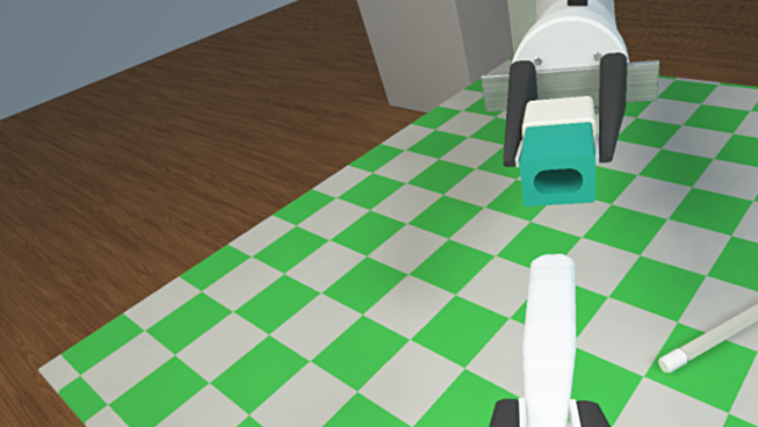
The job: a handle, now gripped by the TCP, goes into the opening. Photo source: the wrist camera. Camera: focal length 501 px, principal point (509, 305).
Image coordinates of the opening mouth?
(558, 181)
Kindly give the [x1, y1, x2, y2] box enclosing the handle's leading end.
[540, 254, 565, 263]
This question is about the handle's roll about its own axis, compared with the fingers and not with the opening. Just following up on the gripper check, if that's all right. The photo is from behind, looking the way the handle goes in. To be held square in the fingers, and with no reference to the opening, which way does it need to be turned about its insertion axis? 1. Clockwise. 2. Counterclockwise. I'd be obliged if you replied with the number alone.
1
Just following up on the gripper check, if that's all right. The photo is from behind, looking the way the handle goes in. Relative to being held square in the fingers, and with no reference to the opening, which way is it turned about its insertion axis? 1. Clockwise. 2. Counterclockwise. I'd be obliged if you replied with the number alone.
2
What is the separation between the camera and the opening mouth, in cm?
21.2 cm
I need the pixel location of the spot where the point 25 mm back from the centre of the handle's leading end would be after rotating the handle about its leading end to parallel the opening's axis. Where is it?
(550, 304)
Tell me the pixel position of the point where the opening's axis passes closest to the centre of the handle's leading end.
(555, 244)
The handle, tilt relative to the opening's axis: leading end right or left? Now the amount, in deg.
0 degrees
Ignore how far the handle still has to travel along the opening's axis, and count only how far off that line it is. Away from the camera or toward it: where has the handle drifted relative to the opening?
Away from it
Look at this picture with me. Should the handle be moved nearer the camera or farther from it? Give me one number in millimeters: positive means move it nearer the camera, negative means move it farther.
+5.8 mm
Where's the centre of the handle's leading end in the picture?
(552, 258)
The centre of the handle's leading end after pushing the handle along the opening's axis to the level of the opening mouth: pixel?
(555, 194)
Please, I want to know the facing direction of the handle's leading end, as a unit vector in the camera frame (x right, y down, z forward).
[0.09, -0.64, 0.76]
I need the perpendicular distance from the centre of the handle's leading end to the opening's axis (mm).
5.9 mm
